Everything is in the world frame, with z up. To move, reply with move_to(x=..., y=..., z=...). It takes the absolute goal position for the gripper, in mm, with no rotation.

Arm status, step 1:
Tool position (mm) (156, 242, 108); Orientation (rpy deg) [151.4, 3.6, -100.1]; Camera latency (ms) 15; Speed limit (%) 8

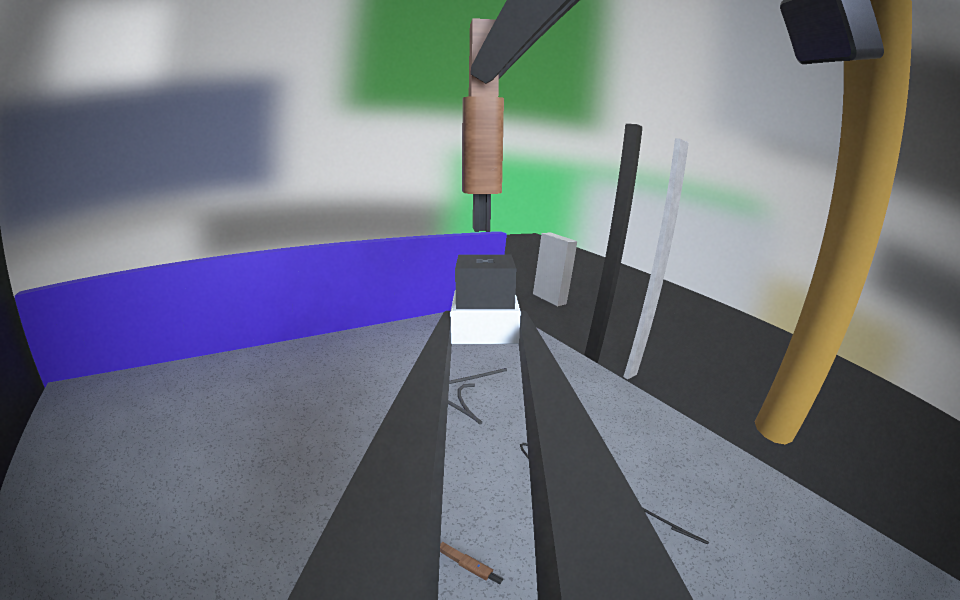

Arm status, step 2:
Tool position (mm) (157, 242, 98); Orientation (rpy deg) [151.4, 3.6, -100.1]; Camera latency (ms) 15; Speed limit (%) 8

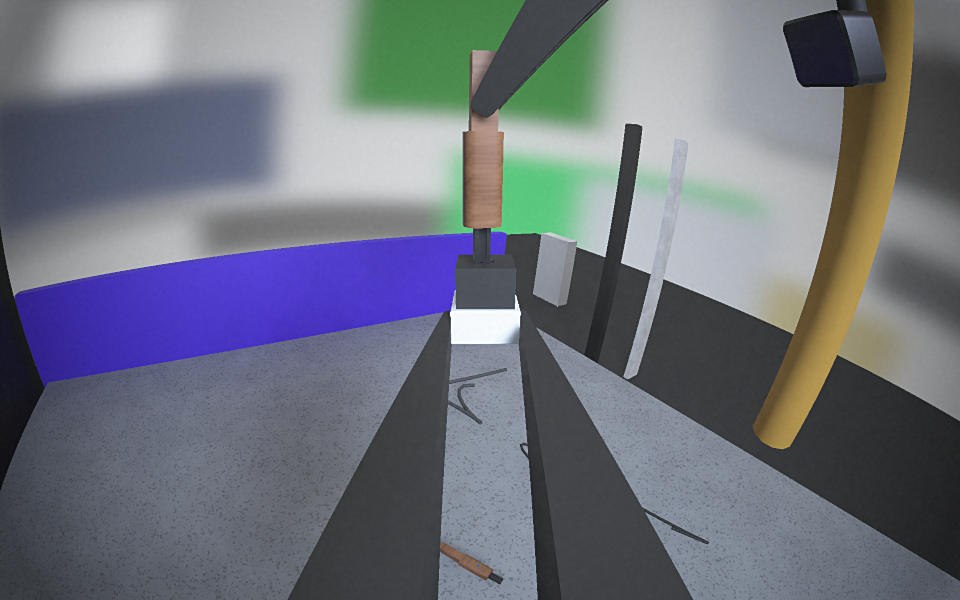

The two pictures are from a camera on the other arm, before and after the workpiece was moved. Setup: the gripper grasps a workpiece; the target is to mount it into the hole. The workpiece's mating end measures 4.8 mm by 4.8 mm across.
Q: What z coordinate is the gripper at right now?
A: 98 mm
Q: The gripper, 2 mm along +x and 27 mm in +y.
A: move_to(x=159, y=269, z=98)
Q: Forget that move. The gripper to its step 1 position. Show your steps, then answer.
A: Now at (157, 242, 98)
Move by (-1, 0, 10)
x: 157 - 1 = 156
y: 242 + 0 = 242
z: 98 + 10 = 108
Answer: move_to(x=156, y=242, z=108)
